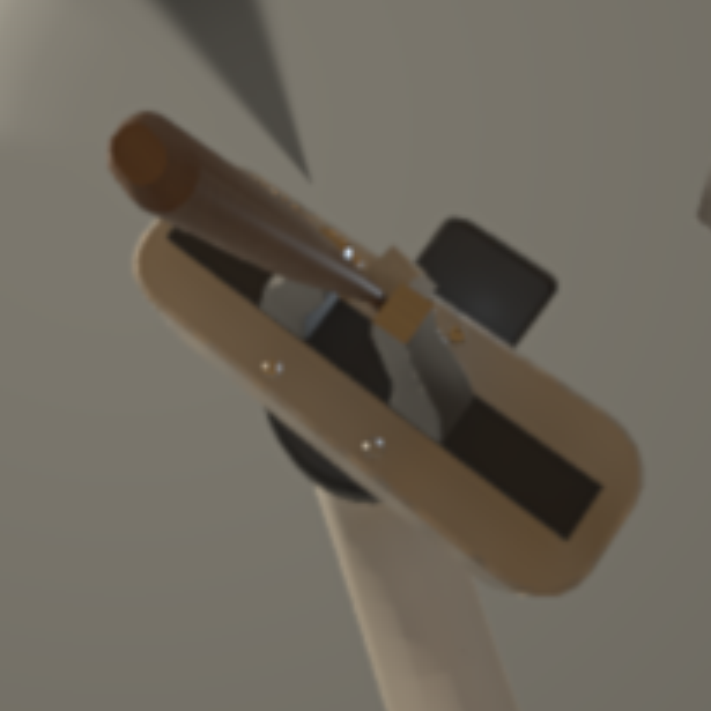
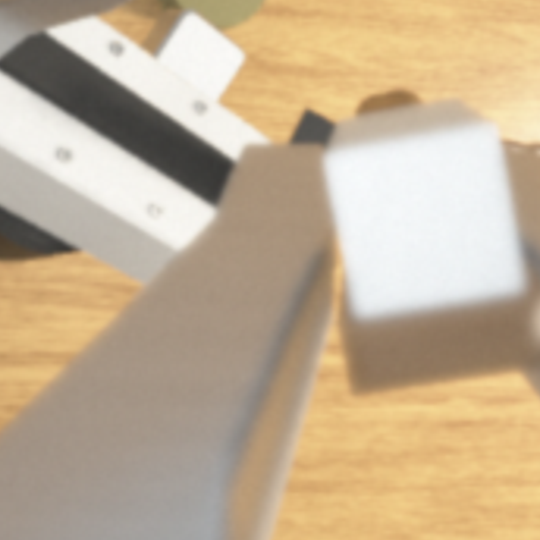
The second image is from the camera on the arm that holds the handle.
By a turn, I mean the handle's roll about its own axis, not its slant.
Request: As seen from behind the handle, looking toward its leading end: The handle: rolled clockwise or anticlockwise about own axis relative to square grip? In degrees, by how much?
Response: 13 degrees anticlockwise

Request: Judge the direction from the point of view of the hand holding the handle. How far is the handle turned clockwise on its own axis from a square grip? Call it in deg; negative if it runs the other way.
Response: -13
